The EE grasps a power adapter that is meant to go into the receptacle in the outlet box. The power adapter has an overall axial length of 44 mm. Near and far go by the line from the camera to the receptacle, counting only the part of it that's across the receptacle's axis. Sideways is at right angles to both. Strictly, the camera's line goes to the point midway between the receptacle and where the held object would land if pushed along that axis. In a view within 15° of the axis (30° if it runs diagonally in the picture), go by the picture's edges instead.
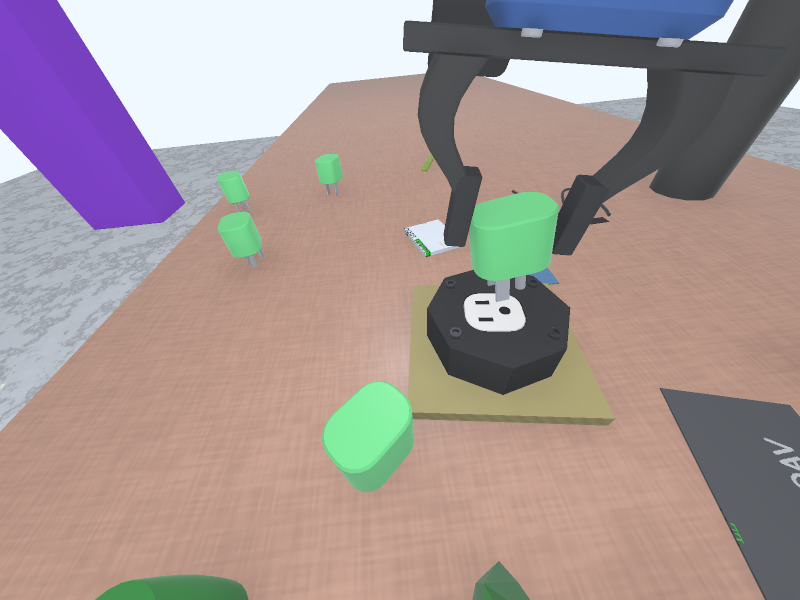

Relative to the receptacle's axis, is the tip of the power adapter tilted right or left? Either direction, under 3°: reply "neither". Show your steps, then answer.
Tip at (508, 289)
30 mm back along its center line: (509, 238)
If it were straight, that would be at (521, 237)
The difference has a component of 11.4 px left
At about 2.46 px/mm, that's 11.4 / 2.46 = 4.6 mm
Its tail end leans asin(4.6 / 30) = 9° that way, so its tip points right
=> Right

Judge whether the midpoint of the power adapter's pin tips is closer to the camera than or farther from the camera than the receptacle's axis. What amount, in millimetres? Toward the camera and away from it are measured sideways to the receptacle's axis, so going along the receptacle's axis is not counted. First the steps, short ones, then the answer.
Tip at (508, 289), receptacle at (493, 310)
Gap along the axis ≈ 14.7 mm
Pushed straight in, it lands at (502, 310)
Its miss has a component of 2.5 px farther from the camera
Scale that way ≈ 1.28 px/mm
Offset = 2.5 / 1.28 = 2.0 mm
=> 2.0 mm farther

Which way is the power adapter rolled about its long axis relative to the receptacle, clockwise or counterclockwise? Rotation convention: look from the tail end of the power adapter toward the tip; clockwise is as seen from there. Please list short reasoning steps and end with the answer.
Across its tip, its midline runs from (491, 293) to (524, 286)
Matched to the receptacle, that would run from (491, 291) to (525, 287)
So it's rolled about 8° counterclockwise
=> Counterclockwise
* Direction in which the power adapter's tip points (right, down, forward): [0.23, 0.72, 0.65]
